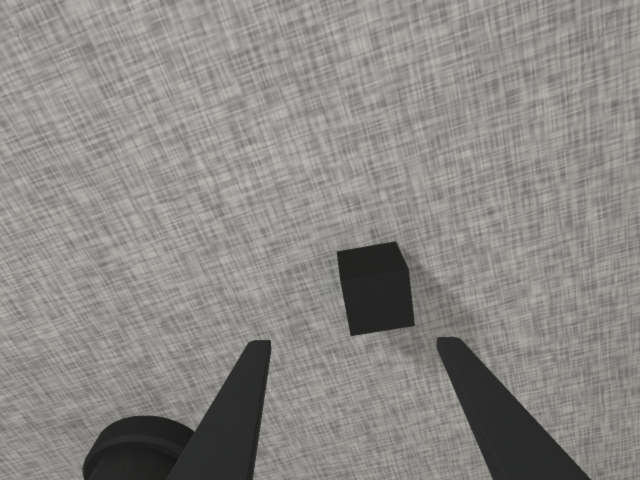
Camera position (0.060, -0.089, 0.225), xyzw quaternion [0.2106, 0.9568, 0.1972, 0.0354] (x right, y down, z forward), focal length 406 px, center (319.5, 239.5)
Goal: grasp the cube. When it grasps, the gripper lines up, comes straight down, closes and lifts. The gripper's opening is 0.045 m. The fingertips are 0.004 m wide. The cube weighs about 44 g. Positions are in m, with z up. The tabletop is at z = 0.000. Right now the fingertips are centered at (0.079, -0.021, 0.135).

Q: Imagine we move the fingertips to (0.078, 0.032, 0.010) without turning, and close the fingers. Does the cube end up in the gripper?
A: Yes.
